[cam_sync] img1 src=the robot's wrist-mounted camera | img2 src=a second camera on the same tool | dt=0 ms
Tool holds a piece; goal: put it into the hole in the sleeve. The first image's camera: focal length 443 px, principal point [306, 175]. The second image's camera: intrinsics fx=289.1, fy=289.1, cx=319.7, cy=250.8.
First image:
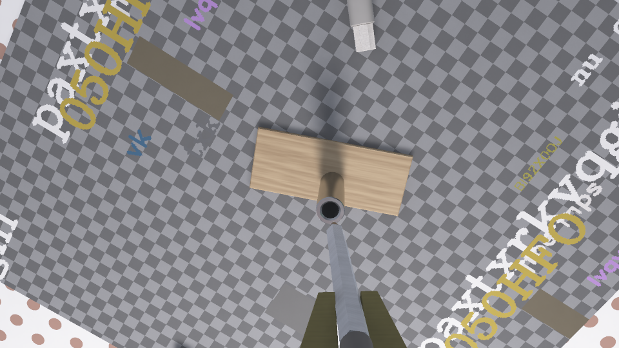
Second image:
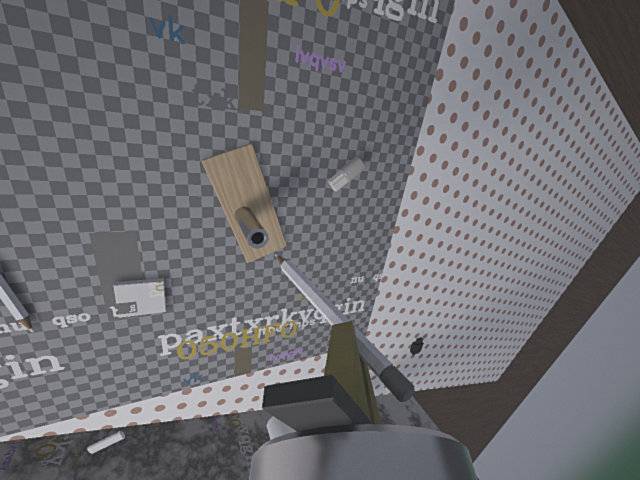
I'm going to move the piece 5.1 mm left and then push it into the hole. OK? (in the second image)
No. Swing the piece's rear end 7° left, pivoting on its leading end. Then make that move, and guide it straight in.
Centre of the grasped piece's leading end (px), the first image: [333, 221]
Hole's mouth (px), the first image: [330, 210]
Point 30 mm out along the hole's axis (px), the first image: [328, 232]
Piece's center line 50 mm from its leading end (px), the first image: [340, 258]
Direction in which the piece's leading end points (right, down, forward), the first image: [0.01, -0.18, 0.98]
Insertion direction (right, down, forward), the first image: [0.08, -0.28, 0.96]
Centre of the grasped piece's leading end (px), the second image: [275, 254]
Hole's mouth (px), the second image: [258, 238]
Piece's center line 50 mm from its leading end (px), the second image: [312, 293]
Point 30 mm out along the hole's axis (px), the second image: [269, 257]
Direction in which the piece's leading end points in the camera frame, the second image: [-0.53, -0.44, 0.73]
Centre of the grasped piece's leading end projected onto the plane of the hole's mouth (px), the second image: [264, 238]
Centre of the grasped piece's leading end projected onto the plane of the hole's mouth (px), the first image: [334, 203]
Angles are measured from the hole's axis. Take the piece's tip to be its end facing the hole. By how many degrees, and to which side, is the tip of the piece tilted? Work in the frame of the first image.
4° to the left
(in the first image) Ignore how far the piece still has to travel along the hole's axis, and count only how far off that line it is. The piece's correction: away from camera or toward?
Away from the camera.
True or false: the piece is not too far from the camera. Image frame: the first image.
True
